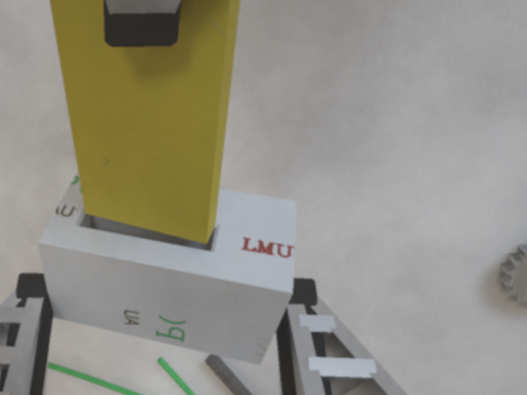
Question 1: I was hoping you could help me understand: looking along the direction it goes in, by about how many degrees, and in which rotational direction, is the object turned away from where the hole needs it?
9.1° clockwise

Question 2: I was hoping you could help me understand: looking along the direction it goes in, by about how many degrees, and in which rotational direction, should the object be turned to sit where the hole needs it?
9.1° counterclockwise

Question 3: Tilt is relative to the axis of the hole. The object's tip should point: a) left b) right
a

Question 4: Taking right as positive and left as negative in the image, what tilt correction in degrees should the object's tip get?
-3.8°

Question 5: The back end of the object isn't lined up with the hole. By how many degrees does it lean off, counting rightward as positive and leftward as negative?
-3.8°

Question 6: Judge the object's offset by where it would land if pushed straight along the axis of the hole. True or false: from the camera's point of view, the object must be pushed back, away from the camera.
True

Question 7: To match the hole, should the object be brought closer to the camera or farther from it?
Farther

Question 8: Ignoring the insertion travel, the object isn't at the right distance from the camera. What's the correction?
Move it farther from the camera.
